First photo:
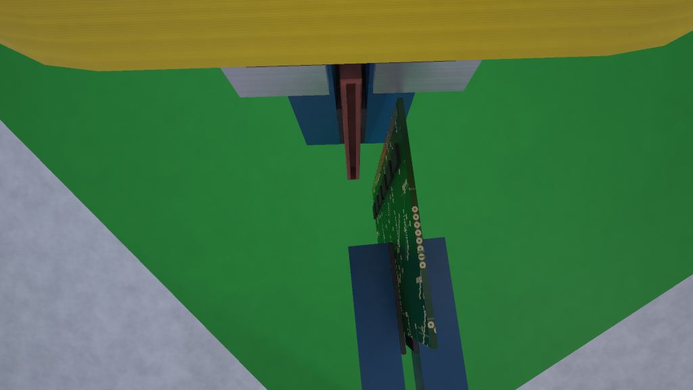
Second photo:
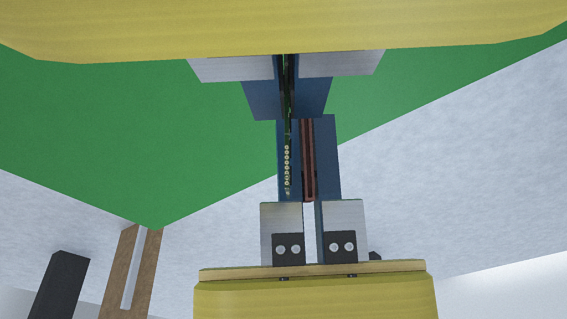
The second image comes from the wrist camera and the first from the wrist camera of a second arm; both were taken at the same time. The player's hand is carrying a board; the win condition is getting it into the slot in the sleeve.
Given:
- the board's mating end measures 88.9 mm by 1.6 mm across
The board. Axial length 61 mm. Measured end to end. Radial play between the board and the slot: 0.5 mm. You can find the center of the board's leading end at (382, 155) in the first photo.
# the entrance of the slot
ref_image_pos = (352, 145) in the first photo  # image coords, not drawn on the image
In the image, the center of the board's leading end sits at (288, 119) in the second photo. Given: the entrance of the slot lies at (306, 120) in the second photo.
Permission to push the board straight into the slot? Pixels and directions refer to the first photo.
No. Swing the board's rear end 4° left, pivoting on its leading end. Roll it 2° counterclockwise, as seen from its rear end. Move the board 11 mm left and 1 mm away from the camera. Then slide it straight in.
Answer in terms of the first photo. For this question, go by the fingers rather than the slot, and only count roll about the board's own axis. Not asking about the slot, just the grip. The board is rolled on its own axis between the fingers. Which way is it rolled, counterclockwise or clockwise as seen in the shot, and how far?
Clockwise, 2°
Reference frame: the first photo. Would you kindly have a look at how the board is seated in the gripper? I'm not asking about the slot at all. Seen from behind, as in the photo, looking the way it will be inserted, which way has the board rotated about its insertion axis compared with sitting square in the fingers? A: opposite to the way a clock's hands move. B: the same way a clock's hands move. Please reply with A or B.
B
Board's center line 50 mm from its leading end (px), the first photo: (400, 297)
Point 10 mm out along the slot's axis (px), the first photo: (353, 171)
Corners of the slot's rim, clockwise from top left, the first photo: (346, 86), (356, 85), (356, 178), (350, 178)
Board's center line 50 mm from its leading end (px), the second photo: (286, 84)
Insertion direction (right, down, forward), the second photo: [-0.05, 0.19, 0.98]
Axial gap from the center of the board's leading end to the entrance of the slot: 5 mm
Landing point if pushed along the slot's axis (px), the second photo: (287, 122)
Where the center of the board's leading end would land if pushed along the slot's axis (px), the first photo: (382, 143)
